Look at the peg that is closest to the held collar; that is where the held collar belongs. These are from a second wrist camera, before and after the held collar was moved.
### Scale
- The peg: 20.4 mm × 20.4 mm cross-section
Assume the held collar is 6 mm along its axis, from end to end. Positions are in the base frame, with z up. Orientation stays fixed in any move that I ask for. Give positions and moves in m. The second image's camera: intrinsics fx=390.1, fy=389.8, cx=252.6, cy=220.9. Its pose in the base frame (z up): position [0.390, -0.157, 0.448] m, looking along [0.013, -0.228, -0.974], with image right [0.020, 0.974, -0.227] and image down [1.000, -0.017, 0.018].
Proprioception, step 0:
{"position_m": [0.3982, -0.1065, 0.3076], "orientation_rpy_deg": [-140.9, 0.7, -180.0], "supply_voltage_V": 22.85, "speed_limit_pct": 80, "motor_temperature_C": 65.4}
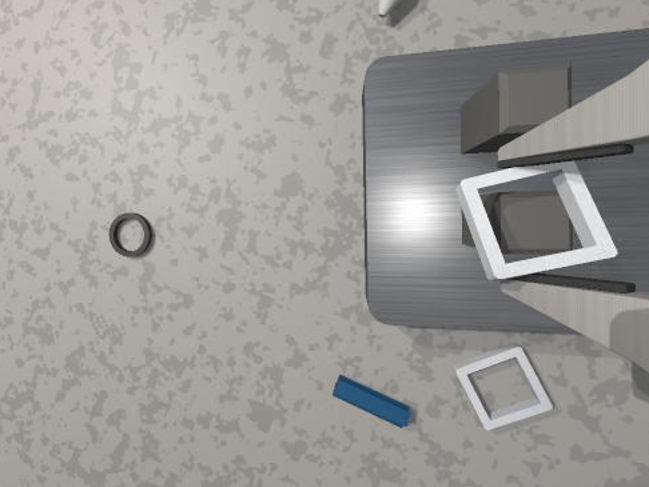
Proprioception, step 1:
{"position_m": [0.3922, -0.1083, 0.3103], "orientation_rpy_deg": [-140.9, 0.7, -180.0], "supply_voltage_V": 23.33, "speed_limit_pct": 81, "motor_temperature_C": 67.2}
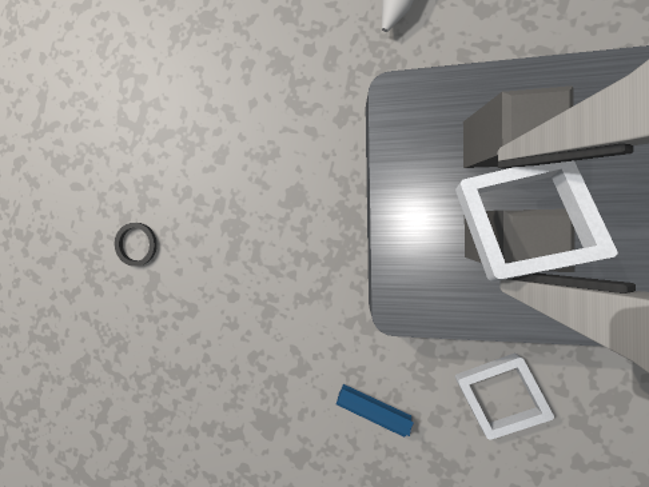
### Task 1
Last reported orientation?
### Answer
[-140.9, 0.7, -180.0]
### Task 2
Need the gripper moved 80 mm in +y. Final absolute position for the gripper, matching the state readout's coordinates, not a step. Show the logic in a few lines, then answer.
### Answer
Now at [0.3922, -0.1083, 0.3103]
Move by [0.0000, 0.0800, 0.0000]
x: 0.3922 + 0.0000 = 0.3922
y: -0.1083 + 0.0800 = -0.0283
z: 0.3103 + 0.0000 = 0.3103
=> [0.3922, -0.0283, 0.3103]
